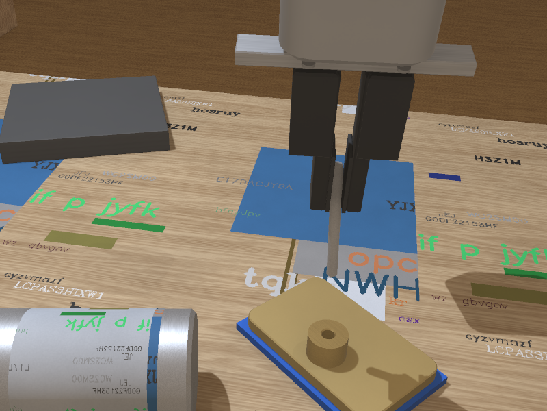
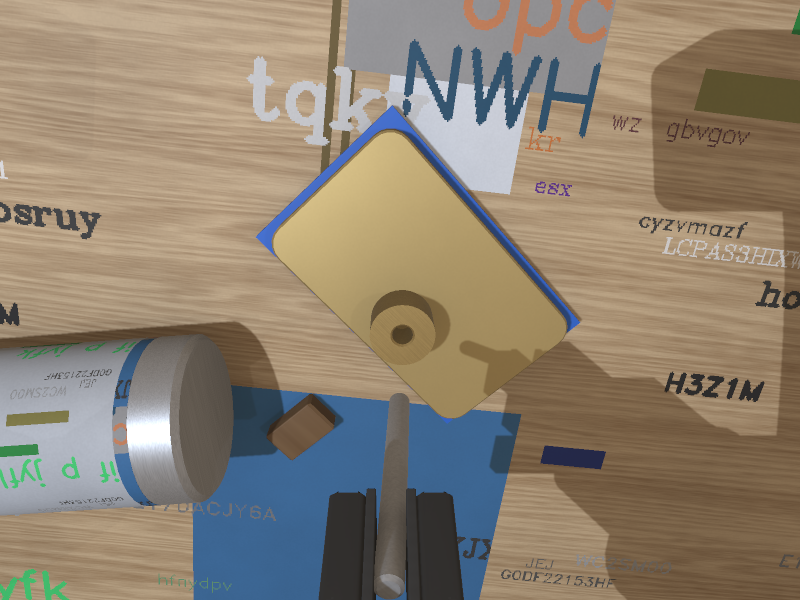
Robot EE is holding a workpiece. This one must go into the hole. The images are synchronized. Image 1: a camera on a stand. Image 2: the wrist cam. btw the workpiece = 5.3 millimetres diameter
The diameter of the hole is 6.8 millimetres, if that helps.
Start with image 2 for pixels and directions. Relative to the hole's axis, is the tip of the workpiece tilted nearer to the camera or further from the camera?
further
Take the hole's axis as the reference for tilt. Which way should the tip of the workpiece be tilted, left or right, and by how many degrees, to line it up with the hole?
Left, 2 degrees
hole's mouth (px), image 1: (328, 333)
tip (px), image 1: (331, 274)
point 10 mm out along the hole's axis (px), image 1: (329, 319)
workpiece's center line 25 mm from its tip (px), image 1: (334, 232)
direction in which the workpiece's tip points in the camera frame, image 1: [0.01, 0.85, 0.52]
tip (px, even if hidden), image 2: (399, 400)
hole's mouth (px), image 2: (402, 335)
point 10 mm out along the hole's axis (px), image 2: (403, 349)
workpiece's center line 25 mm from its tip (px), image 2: (396, 456)
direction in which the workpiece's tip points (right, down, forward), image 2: [0.04, -0.33, 0.94]
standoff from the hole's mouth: 3.99 cm
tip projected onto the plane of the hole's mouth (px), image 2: (397, 336)
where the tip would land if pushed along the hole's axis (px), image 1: (325, 334)
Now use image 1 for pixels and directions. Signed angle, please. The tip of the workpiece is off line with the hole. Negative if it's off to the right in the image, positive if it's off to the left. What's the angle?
-3°
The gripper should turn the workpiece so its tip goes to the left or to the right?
So the tip goes to the left.
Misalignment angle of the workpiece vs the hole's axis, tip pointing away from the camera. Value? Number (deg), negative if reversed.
-1
